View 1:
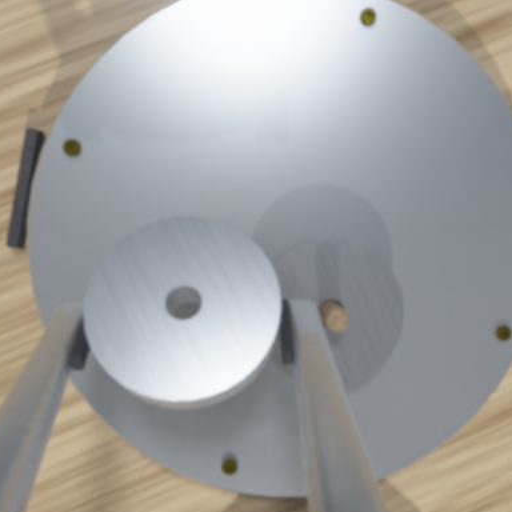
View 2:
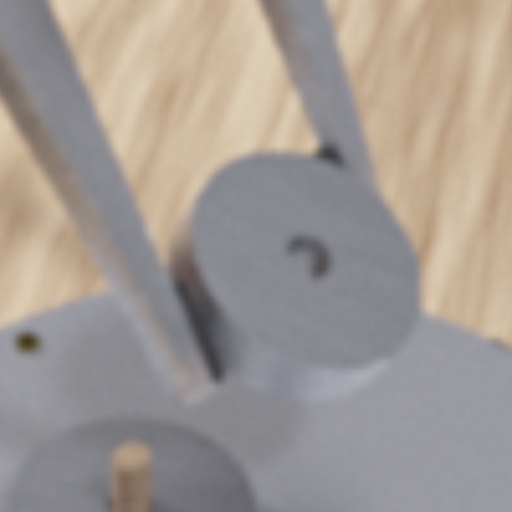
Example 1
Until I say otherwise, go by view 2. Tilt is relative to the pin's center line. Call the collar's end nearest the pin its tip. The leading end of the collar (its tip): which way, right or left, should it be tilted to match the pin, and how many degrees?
Right, 22°
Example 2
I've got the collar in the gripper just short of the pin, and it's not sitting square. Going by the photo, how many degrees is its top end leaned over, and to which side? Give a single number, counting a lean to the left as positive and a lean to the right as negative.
-22°
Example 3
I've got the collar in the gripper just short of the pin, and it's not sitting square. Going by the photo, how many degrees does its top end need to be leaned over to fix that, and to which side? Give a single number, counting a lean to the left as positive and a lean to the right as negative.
22°
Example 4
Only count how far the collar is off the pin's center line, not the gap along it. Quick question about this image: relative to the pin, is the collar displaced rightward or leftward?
It's displaced rightward.
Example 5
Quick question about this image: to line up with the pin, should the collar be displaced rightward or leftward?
It should be displaced leftward.
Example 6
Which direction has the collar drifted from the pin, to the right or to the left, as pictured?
It has drifted to the right.
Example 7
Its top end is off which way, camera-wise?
Toward the camera.
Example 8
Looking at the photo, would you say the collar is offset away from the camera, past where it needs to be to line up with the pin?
Yes
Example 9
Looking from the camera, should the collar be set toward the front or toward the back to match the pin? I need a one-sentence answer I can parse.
It should be set toward the front.
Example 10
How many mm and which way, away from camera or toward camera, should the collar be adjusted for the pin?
28.7 mm toward the camera.
